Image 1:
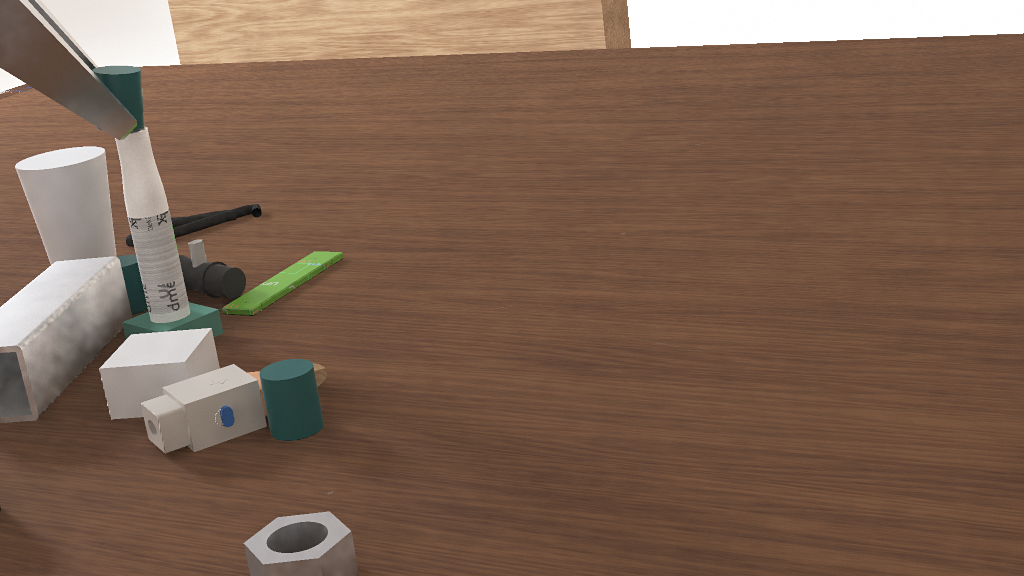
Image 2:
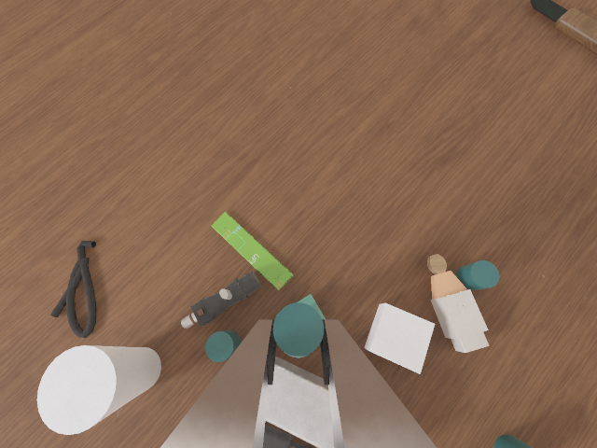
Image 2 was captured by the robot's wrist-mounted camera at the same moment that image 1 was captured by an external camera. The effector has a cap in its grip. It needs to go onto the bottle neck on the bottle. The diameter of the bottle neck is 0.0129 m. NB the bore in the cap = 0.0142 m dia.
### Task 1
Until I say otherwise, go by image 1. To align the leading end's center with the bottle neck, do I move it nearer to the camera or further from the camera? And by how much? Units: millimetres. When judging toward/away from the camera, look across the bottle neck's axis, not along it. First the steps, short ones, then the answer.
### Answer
Leading end at [120, 126], bottle neck at [130, 130]
Gap along the axis ≈ 2.1 mm
Pushed straight on, it lands at [121, 131]
Its miss has a component of 0.1 px nearer to the camera
Scale that way ≈ 0.47 px/mm
Offset = 0.1 / 0.47 = 0.2 mm
Answer: further, 0.2 mm
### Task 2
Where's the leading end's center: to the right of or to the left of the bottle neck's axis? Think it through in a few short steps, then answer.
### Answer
Leading end at [120, 126], bottle neck at [130, 130]
Gap along the axis ≈ 2.1 mm
Pushed straight on, it lands at [121, 131]
Its miss has a component of 9.1 px to the left
Scale that way ≈ 2.62 px/mm
Offset = 9.1 / 2.62 = 3.5 mm
Answer: left
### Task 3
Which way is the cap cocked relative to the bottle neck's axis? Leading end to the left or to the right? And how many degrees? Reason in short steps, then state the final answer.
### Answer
Leading end at [120, 126]
20 mm back along its center line: [117, 76]
If it were straight, that would be at [109, 76]
The difference has a component of 7.4 px to the right
At about 2.66 px/mm, that's 7.4 / 2.66 = 2.8 mm
Its back end leans asin(2.8 / 20) = 8° that way, so its leading end points to the left
Answer: left, 8°
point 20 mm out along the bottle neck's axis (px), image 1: [119, 80]
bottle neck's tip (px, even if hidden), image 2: [298, 325]
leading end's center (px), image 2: [298, 334]
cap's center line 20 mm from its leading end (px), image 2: [298, 329]
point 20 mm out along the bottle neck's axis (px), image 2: [295, 327]
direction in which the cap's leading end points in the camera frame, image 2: [0.00, 0.43, 0.90]
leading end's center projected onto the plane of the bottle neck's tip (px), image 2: [298, 334]
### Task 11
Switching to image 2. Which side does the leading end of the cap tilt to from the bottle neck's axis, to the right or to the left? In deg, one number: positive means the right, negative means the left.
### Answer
-3
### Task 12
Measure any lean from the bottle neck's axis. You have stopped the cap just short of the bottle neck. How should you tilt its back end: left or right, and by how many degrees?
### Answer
Left, 3°
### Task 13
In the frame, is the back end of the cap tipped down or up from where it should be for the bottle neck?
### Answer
up
